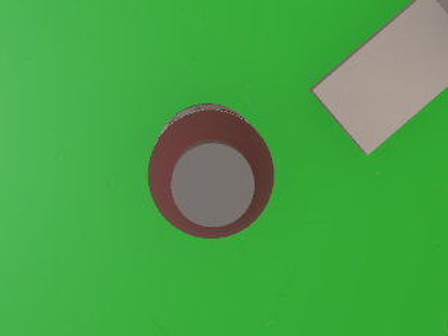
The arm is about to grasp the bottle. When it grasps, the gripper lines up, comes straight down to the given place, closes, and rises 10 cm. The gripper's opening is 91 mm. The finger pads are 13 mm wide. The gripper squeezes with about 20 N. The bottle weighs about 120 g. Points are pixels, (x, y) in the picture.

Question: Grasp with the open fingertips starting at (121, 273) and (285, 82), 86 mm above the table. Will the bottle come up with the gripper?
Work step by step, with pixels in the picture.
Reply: Way in: clear.
The fingers overlap it by 30 mm from their tips.
Width at the pads: 39 mm
Once gripped, the pads press on it about 30° from head-on.
Weight: about 120 g
Center of mass: (209, 166), 2 mm horizontally from the middle of where it's gripped
The pads can hold that.
Answer: Yes.
